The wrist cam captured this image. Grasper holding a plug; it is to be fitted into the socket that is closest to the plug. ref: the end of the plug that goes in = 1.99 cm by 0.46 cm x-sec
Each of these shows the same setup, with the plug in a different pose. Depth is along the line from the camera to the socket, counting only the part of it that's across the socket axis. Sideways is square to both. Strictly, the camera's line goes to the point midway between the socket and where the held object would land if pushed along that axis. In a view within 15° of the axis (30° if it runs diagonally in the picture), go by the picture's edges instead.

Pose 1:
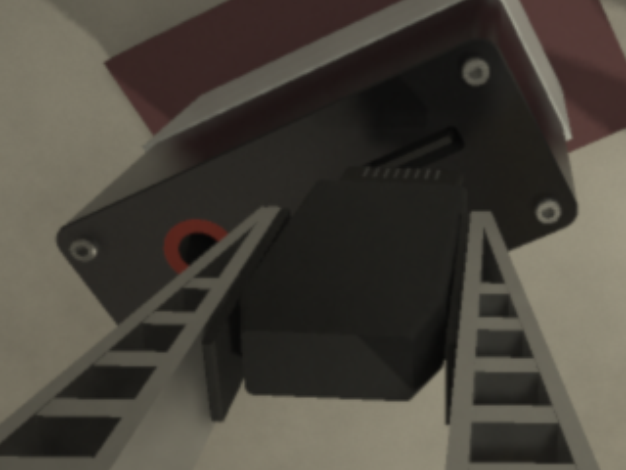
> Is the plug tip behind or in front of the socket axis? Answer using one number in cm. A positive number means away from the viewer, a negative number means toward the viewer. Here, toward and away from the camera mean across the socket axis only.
-0.02

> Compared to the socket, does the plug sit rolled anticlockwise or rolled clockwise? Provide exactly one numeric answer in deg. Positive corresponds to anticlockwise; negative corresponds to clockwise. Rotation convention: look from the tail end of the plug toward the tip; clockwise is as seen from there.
-27

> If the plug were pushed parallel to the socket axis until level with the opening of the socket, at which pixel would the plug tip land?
(411, 157)

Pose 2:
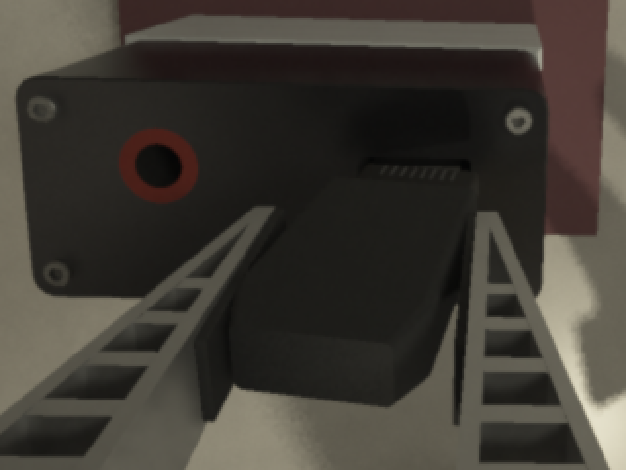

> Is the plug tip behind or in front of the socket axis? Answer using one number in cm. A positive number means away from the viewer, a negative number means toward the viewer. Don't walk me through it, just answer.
-0.12

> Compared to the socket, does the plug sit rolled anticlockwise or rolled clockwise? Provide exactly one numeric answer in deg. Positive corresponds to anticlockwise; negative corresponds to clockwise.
0

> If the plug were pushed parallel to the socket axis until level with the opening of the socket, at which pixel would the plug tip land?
(425, 168)

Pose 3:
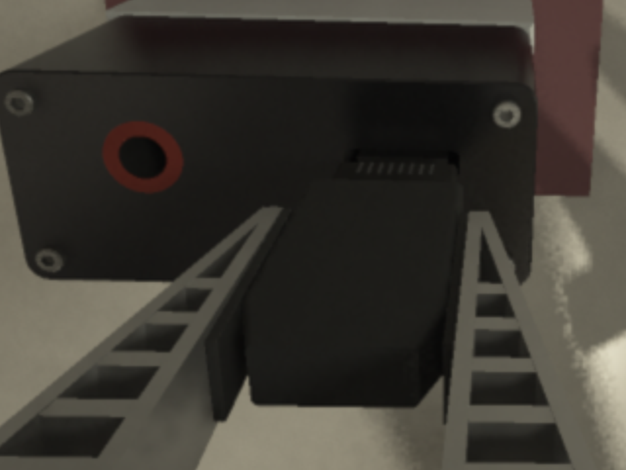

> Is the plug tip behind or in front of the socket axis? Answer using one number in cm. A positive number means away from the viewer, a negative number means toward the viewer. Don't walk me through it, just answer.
0.00

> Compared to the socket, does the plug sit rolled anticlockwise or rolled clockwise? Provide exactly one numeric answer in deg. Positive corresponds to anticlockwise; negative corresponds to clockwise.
0

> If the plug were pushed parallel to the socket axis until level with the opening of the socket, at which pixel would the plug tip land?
(401, 163)

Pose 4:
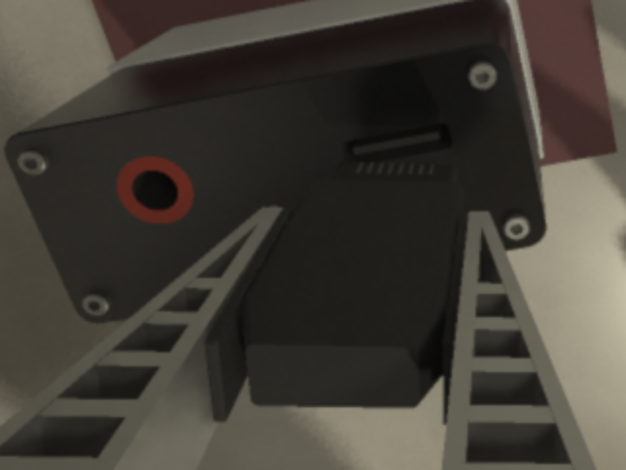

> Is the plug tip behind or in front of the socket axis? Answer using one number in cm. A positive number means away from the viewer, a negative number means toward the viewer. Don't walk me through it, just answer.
+0.13

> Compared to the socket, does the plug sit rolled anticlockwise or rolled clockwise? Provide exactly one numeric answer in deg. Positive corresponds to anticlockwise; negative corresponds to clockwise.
-13

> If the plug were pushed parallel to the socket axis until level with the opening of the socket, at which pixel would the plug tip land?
(404, 154)

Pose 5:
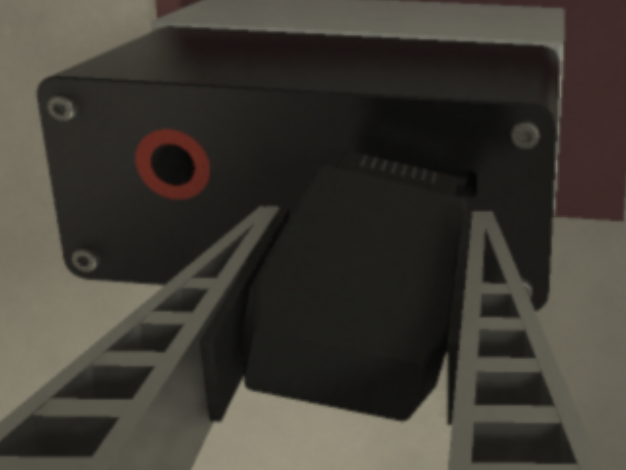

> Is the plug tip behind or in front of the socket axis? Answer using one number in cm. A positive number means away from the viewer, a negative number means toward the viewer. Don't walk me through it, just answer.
-0.13

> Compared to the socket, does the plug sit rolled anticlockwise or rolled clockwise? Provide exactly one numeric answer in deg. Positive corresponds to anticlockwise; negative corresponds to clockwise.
-14

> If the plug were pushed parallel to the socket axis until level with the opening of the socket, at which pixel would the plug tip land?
(402, 165)
